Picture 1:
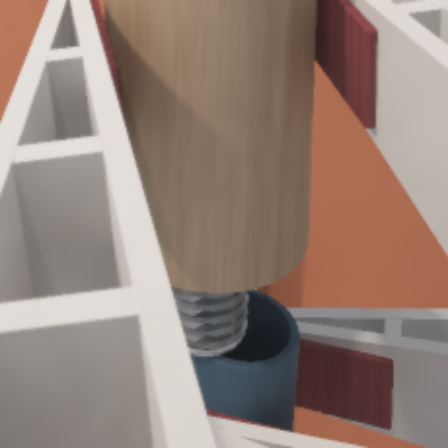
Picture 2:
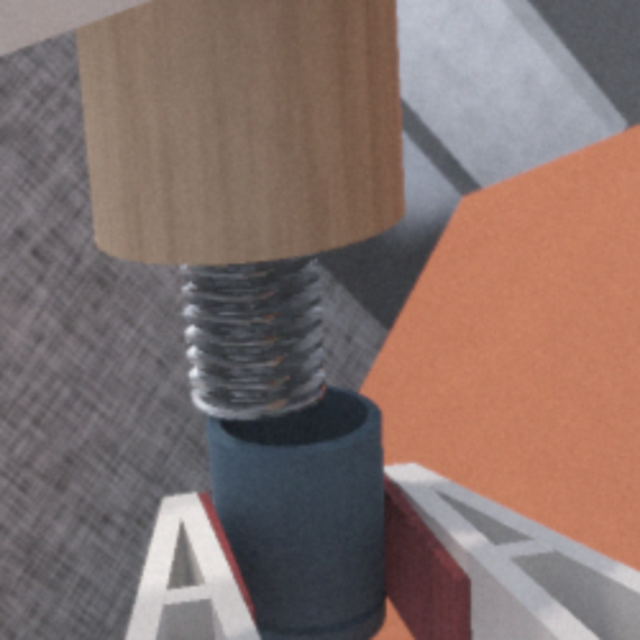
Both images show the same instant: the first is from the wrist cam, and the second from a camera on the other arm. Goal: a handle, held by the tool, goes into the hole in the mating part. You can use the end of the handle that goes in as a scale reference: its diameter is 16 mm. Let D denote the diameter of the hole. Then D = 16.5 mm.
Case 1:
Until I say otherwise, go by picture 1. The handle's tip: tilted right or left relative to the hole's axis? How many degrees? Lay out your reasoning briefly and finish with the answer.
Tip at (199,323)
50 mm back along its center line: (206,60)
If it were straight, that would be at (206,60)
The difference has a component of 0.0 px left
At about 6.67 px/mm, that's 0.0 / 6.67 = 0.0 mm
Its tail end leans asin(0.0 / 50) = 0° that way
Answer: 0°
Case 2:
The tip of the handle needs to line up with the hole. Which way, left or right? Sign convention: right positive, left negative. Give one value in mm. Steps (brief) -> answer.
Tip at (199,323), hole at (240,324)
Gap along the axis ≈ 0.2 mm
Pushed straight in, it lands at (199,324)
Its miss has a component of 41.2 px left
Scale that way ≈ 6.04 px/mm
Offset = 41.2 / 6.04 = 6.8 mm
Answer: 6.8
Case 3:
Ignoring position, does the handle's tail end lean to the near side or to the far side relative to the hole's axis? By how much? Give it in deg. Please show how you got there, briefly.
If it were straight, the handle would be seen about 48° from end-on
It's seen about 48° from end-on
Its tail end leans 48 - 48 = 0°
Answer: 0°
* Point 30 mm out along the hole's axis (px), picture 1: (247,172)
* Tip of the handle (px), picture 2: (258,396)
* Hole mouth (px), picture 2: (292,415)
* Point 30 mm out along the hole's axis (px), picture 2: (278,143)
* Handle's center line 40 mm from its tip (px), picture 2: (233,36)
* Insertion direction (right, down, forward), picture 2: [0.14, 0.90, 0.41]
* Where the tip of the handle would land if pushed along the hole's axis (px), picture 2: (258,397)
